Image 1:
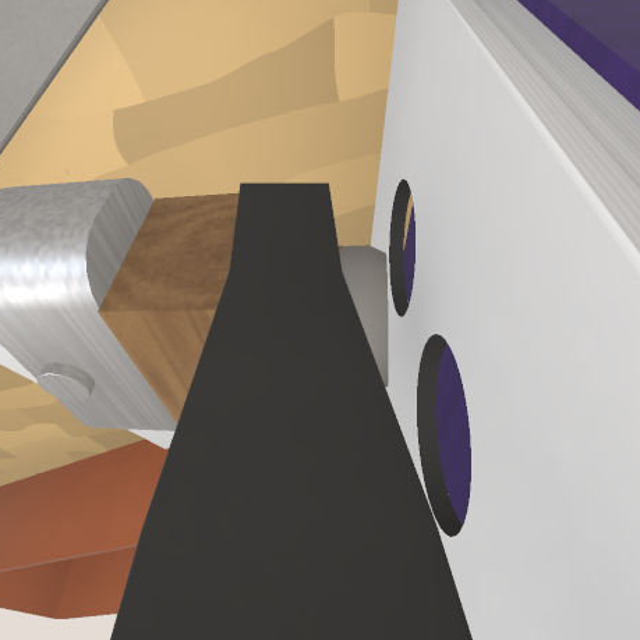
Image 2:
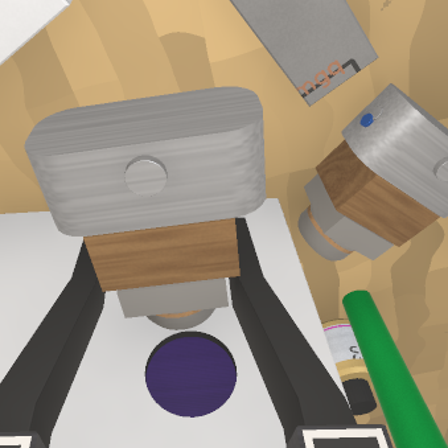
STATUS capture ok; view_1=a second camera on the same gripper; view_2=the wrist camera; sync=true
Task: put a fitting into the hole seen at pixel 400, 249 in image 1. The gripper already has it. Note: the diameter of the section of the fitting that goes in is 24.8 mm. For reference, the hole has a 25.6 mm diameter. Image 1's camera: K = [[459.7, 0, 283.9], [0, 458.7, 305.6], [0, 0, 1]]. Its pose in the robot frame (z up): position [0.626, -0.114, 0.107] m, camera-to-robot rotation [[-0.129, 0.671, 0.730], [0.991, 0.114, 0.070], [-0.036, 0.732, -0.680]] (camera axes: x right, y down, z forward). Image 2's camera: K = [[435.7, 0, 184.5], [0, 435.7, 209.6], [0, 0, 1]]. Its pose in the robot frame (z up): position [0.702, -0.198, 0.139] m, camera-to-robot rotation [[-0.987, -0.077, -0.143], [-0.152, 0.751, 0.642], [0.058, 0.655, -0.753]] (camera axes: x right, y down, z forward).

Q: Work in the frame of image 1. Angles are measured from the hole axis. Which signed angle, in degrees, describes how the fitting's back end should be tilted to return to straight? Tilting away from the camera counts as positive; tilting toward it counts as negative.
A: -8°
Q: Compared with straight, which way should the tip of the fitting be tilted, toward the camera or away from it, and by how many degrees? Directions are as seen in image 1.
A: Away from the camera, 8°
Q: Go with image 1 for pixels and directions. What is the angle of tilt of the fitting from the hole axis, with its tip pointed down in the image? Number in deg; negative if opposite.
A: -1
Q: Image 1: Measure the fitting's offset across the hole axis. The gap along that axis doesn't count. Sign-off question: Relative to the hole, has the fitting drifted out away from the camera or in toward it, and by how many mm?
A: In toward the camera, 10.8 mm
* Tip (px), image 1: [386, 319]
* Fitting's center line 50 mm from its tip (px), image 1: [115, 321]
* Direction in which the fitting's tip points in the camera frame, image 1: [0.98, -0.01, -0.20]
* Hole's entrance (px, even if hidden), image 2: [183, 269]
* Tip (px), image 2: [181, 300]
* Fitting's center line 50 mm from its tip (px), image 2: [151, 160]
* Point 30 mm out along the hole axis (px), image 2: [180, 202]
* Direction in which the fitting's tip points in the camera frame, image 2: [0.14, 0.80, 0.59]
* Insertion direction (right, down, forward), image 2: [0.03, 0.75, 0.66]
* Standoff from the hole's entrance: 4.2 mm
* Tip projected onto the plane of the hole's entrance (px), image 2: [182, 309]
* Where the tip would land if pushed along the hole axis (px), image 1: [412, 319]
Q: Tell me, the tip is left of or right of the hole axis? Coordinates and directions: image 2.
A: Left
